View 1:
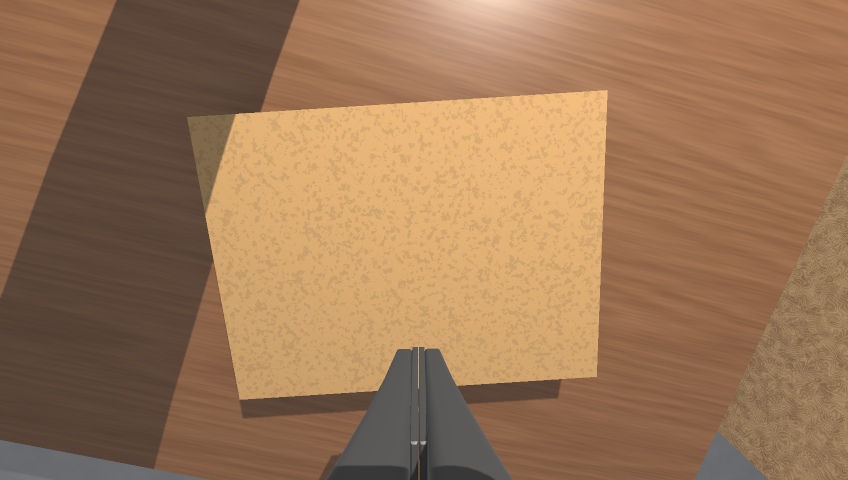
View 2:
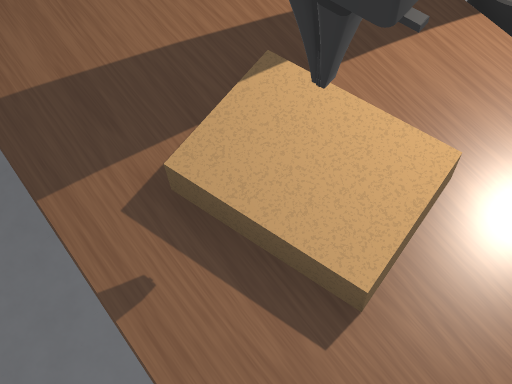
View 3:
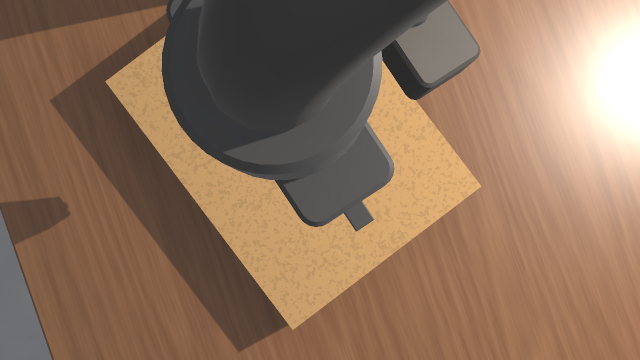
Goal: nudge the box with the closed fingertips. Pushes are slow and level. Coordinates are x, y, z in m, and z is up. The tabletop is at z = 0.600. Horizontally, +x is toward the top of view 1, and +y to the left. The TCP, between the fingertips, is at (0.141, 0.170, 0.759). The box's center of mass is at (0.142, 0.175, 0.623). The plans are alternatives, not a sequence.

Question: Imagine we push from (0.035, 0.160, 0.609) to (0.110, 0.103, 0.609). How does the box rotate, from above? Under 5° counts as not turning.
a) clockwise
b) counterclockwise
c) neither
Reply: b

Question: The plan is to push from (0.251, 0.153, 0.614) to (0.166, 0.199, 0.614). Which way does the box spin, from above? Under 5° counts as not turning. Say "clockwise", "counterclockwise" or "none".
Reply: counterclockwise

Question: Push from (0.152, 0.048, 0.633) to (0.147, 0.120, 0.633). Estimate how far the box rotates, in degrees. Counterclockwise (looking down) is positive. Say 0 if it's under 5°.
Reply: 0
